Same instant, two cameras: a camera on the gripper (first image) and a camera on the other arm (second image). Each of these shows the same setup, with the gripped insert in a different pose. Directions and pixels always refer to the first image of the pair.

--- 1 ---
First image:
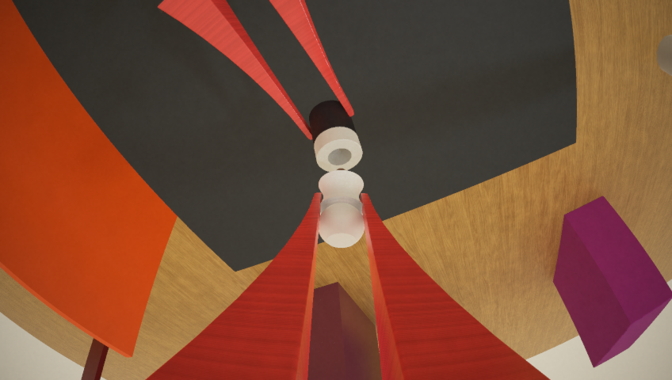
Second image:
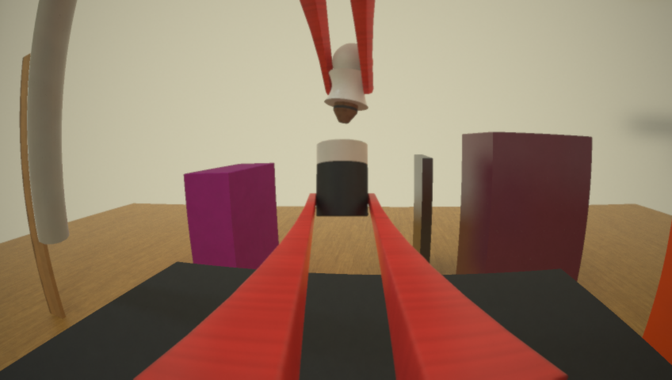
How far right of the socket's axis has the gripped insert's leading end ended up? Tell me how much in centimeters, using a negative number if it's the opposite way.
-0.12
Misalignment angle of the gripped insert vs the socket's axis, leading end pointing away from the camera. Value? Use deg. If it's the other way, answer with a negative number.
2
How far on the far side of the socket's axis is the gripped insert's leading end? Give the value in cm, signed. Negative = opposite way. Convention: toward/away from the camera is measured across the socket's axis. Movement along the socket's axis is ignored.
-0.11
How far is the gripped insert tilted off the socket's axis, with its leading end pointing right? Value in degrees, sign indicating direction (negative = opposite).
10
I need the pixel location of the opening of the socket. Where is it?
[339, 157]

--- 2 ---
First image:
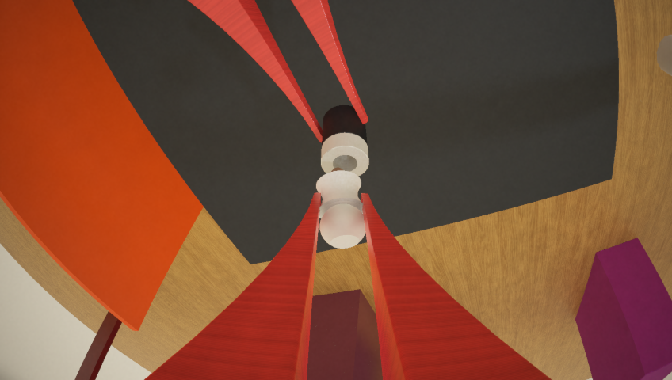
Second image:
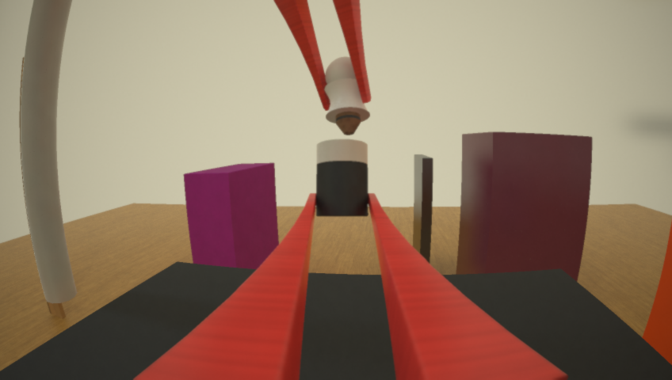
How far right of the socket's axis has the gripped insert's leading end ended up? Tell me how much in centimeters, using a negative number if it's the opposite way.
-0.41
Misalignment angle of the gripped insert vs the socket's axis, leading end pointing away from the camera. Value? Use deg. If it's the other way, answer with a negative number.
-3
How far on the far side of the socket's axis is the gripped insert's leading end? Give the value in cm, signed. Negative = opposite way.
-0.03
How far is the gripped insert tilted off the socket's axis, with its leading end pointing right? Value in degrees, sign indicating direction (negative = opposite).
-5
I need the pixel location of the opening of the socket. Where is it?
[344, 163]

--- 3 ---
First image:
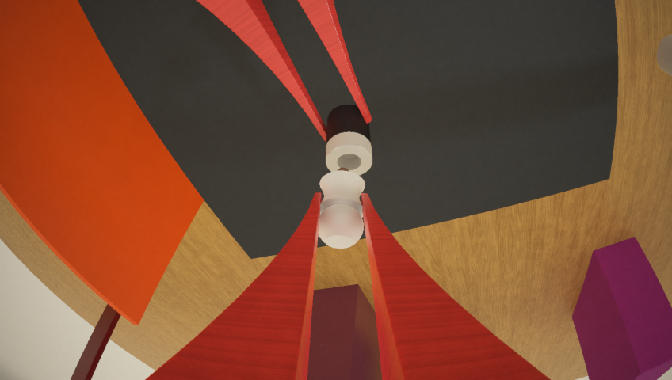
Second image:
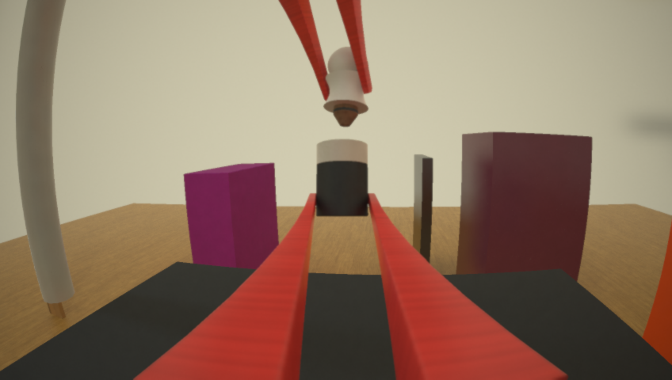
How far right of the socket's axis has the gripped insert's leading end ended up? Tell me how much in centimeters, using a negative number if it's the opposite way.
-0.33
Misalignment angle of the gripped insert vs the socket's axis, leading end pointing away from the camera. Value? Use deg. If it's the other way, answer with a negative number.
-2
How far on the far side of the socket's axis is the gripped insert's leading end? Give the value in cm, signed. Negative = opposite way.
-0.31
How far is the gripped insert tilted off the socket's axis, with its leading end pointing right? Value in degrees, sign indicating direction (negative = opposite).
3
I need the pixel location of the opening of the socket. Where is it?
[349, 162]

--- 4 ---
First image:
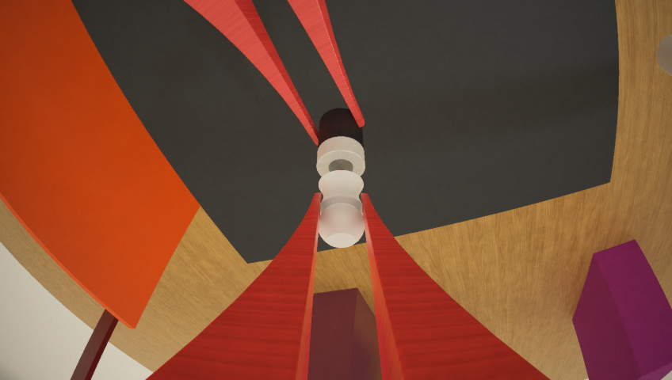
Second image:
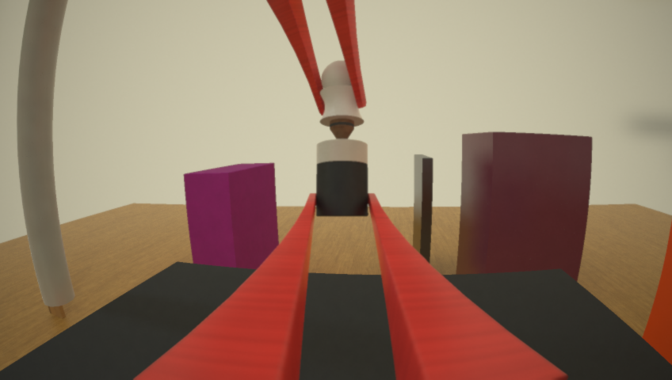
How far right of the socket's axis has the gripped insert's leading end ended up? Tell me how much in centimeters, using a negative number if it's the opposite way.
0.00
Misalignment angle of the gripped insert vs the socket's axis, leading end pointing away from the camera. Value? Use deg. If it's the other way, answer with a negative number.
0
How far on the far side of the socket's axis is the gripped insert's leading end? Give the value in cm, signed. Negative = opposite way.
0.00
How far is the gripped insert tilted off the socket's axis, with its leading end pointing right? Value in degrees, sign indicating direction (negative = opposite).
0
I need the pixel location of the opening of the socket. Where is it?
[340, 167]
